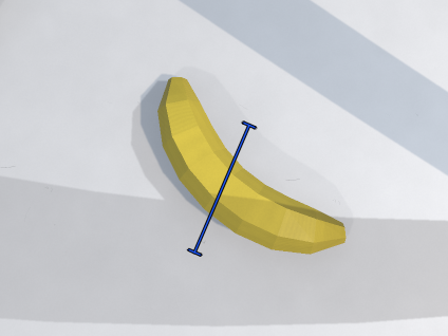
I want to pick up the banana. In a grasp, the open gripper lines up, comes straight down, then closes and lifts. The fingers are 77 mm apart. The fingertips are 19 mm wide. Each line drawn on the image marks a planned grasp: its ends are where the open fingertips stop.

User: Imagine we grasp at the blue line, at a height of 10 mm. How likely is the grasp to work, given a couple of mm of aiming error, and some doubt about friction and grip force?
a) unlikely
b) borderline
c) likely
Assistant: c
